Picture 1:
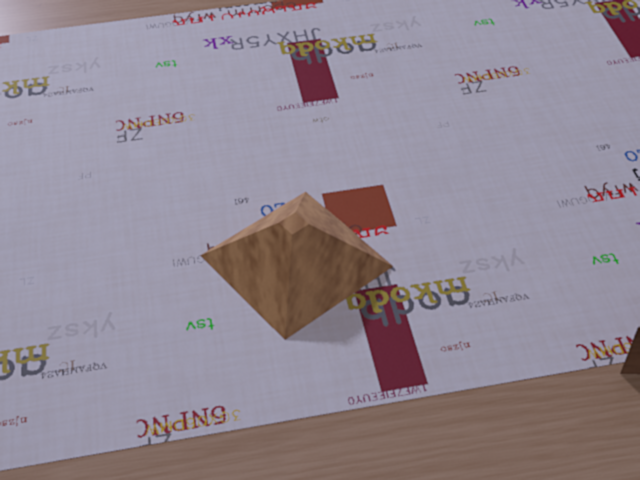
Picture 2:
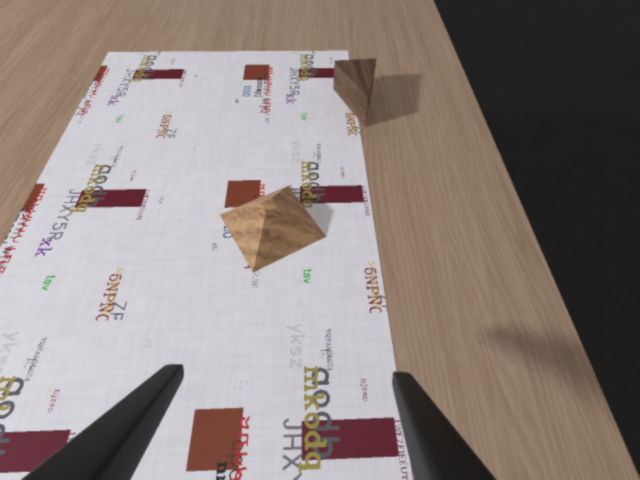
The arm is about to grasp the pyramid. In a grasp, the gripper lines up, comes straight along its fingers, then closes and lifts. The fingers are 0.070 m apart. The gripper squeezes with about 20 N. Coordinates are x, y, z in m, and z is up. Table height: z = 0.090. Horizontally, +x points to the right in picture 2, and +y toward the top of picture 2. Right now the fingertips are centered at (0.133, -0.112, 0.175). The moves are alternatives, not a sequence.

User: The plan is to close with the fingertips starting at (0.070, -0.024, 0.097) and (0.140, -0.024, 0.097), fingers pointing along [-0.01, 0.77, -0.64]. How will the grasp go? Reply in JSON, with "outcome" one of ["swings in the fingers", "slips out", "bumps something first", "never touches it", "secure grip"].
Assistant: {"outcome": "never touches it"}

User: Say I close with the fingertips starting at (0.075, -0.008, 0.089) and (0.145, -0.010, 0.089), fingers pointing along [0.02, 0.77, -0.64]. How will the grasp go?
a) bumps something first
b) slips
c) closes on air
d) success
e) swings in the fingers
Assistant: a

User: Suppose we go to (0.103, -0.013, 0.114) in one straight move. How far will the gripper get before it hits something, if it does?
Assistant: All the way
